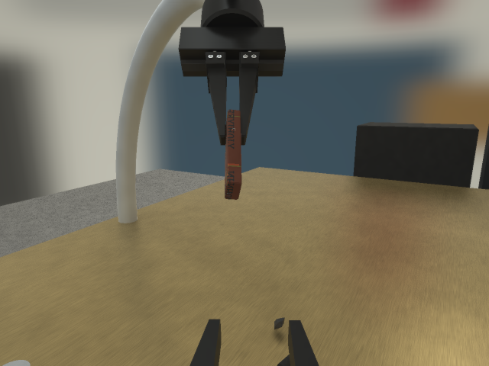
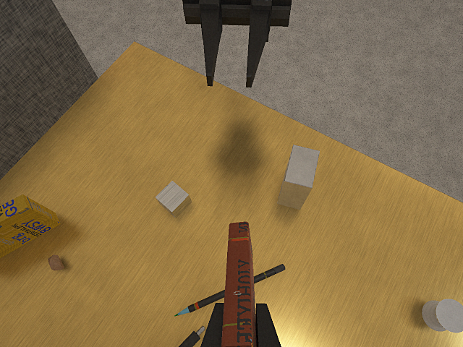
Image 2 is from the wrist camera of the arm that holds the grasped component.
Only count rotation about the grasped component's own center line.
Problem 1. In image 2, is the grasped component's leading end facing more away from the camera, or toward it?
Away
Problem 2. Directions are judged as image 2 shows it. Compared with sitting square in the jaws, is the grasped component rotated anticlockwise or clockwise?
Anticlockwise
